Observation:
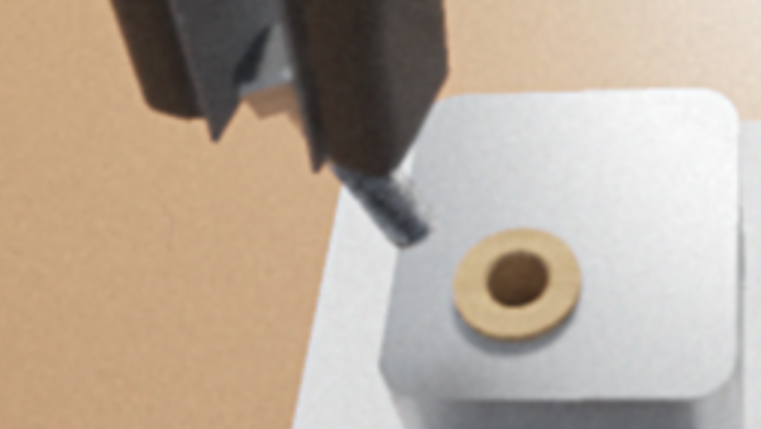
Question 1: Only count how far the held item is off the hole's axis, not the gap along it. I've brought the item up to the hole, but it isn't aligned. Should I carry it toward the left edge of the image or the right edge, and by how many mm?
The right edge, 7.6 mm

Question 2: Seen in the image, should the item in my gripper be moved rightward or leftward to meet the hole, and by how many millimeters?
Rightward, 7.6 mm

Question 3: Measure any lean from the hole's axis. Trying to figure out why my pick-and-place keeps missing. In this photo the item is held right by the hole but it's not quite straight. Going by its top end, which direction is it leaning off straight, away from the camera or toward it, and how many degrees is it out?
Away from the camera, 13°

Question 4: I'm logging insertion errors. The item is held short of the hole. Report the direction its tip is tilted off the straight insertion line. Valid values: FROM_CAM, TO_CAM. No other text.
TO_CAM

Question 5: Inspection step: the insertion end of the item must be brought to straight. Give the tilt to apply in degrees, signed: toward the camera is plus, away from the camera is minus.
-13°

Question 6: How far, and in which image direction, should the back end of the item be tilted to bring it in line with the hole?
16° to the right

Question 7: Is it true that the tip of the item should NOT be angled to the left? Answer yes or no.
no
